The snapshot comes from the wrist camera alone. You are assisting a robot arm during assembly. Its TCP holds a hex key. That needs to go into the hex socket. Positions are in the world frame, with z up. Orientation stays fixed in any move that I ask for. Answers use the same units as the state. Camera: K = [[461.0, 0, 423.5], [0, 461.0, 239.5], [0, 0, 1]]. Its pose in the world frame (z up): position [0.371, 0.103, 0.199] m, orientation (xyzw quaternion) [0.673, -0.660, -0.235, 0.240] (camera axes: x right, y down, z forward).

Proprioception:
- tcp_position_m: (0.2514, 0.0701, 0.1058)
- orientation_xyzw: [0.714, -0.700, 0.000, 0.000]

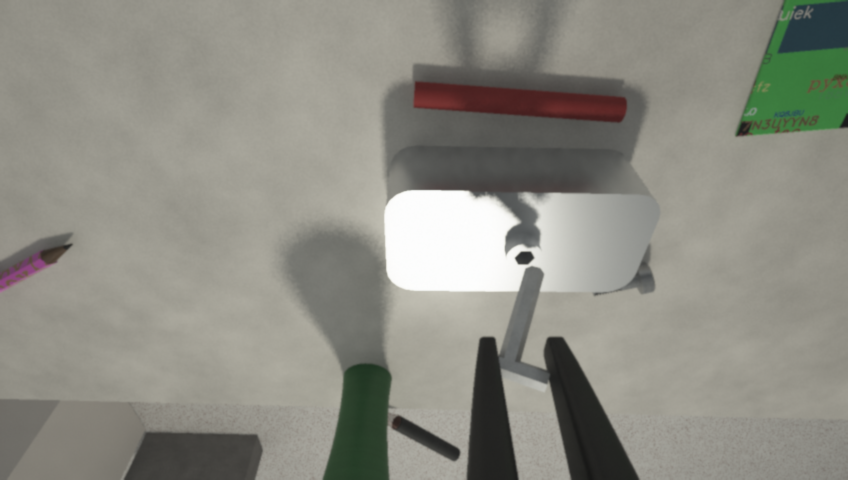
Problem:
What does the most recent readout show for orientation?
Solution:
[0.714, -0.700, 0.000, 0.000]
